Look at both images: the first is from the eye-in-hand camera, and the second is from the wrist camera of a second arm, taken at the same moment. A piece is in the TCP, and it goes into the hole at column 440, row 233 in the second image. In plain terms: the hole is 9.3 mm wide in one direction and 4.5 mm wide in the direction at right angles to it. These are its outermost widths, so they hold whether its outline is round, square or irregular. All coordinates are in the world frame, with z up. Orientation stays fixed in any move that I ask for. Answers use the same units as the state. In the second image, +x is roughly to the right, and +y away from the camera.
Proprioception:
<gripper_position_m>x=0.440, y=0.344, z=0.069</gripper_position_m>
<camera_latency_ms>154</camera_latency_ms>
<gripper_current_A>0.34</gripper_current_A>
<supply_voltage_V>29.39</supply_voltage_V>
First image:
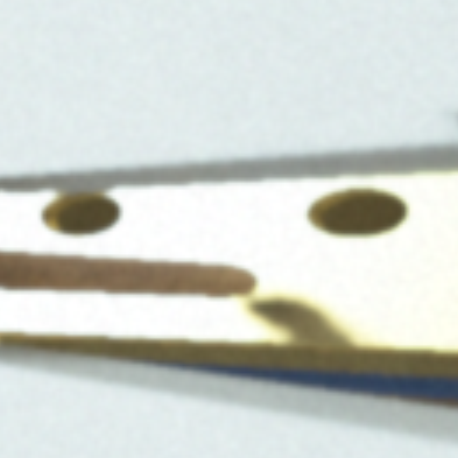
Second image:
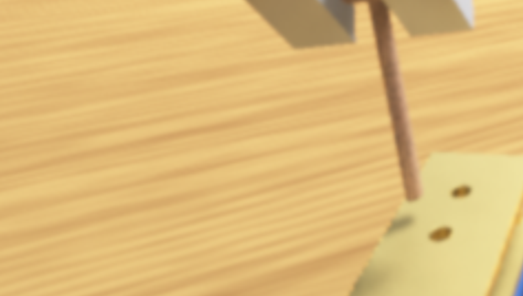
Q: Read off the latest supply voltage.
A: 29.39 V
